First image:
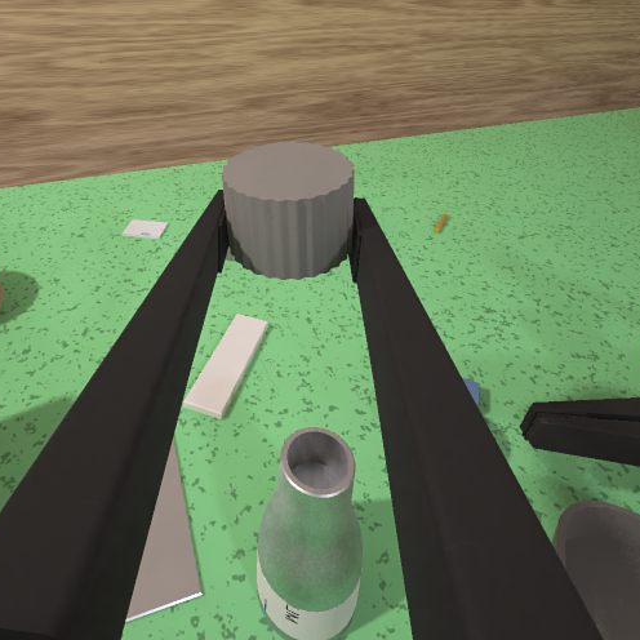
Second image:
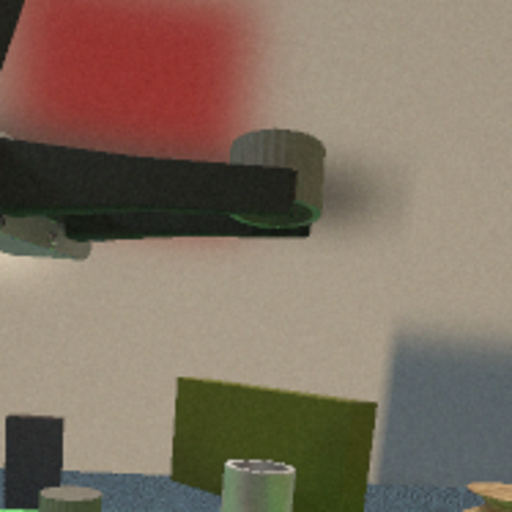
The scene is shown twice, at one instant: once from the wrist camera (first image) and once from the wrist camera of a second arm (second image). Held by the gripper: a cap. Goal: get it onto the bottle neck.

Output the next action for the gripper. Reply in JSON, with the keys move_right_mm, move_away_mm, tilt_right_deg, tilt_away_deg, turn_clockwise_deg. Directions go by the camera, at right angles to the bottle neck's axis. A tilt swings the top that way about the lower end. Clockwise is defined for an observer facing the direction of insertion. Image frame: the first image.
{"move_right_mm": 12.2, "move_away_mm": 6.7, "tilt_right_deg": 5, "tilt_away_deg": 4, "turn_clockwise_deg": 0}
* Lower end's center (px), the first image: [290, 240]
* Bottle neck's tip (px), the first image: [317, 458]
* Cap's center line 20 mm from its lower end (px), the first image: [287, 170]
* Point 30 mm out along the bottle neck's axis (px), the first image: [324, 386]
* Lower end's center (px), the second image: [274, 213]
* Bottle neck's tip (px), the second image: [260, 466]
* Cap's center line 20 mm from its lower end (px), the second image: [277, 151]
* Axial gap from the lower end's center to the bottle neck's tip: 0.083 m
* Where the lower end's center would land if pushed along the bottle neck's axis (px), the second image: [252, 458]
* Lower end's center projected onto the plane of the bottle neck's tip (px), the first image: [277, 472]
